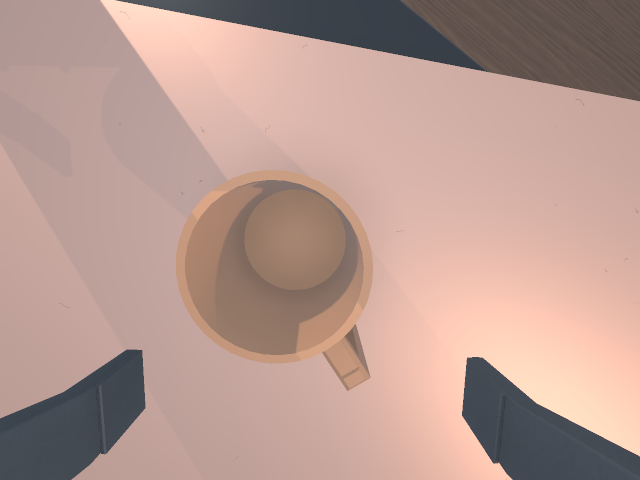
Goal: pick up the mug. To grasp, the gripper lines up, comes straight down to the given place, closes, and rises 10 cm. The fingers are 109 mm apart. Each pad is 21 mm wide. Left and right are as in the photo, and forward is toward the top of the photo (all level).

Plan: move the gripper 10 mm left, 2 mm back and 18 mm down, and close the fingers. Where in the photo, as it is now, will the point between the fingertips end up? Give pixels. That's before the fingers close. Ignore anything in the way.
(281, 361)

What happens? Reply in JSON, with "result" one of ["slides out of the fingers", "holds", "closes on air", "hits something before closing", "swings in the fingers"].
{"result": "slides out of the fingers"}

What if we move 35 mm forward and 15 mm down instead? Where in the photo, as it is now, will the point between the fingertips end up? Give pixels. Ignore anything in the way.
(305, 272)

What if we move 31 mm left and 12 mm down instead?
(223, 363)

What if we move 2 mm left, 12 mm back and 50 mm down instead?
(305, 346)
